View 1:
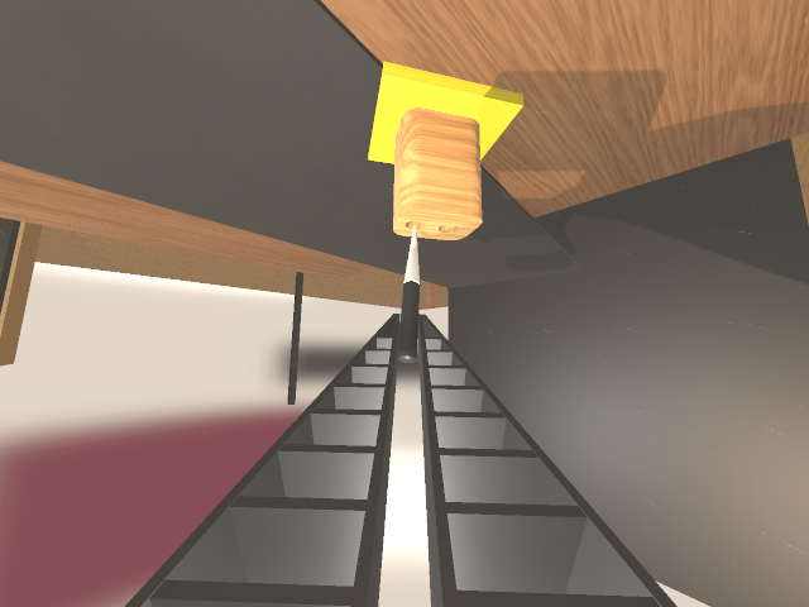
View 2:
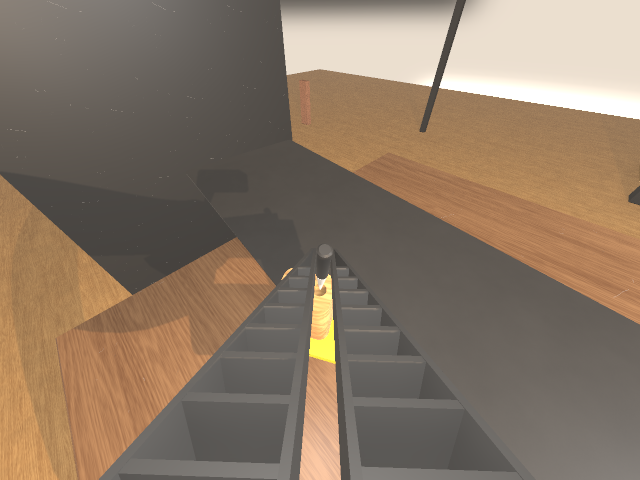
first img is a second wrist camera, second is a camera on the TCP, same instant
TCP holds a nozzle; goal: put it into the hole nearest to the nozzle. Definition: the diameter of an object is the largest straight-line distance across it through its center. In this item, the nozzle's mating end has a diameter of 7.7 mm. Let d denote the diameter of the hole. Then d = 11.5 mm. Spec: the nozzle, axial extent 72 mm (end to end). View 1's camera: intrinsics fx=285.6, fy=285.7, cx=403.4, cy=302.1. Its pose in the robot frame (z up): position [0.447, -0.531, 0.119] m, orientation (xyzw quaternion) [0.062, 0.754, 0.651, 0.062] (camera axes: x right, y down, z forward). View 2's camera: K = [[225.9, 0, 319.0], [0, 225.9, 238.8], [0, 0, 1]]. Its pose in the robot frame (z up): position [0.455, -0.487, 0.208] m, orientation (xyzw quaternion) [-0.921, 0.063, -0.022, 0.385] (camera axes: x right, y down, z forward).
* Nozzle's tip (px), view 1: (415, 226)
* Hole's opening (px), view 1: (416, 225)
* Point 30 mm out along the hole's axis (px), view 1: (415, 281)
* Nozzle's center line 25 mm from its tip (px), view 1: (412, 266)
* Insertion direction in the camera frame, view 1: [0.01, -0.99, 0.15]
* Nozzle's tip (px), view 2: (320, 288)
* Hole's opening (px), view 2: (319, 289)
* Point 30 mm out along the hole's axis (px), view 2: (319, 265)
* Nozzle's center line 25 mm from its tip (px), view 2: (321, 278)
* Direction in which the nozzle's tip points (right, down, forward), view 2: [-0.03, 0.46, 0.89]
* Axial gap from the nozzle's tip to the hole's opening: 0 mm
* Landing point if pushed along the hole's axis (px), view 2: (320, 288)
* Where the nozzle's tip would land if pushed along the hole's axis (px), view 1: (415, 225)
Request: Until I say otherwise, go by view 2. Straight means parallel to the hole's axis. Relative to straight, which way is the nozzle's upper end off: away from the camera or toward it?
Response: Its upper end is off toward the camera.
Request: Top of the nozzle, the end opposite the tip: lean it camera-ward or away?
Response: Away
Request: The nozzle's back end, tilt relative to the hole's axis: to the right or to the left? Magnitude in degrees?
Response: 2 deg right
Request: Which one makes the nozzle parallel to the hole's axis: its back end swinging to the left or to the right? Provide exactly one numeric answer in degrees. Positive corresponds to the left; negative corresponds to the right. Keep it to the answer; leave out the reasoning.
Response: 2
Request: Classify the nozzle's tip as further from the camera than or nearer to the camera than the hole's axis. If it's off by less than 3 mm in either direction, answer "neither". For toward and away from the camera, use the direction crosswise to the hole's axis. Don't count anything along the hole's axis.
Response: neither
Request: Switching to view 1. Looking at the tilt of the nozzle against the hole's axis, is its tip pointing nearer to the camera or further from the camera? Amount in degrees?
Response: 18 deg further
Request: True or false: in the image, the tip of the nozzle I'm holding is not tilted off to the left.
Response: True
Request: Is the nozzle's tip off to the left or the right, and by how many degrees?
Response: The right, 2°
